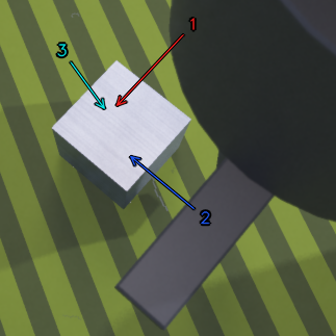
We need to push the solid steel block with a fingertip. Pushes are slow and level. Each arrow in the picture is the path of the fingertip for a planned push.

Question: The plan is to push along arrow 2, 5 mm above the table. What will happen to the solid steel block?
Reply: It slides along with almost no turn.
